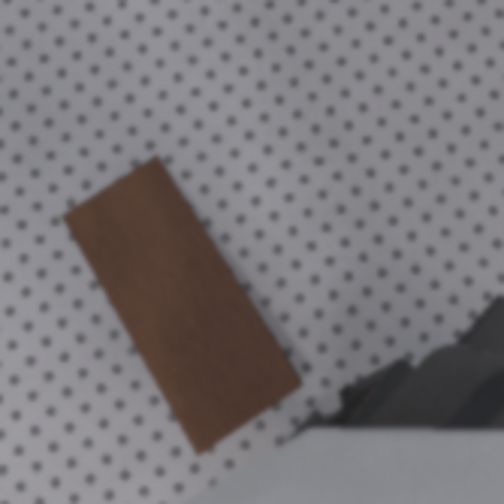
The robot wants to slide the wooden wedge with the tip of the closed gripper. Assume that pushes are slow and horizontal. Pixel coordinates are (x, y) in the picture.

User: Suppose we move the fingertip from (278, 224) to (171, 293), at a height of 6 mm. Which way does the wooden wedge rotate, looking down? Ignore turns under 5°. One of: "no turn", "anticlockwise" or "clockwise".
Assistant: anticlockwise
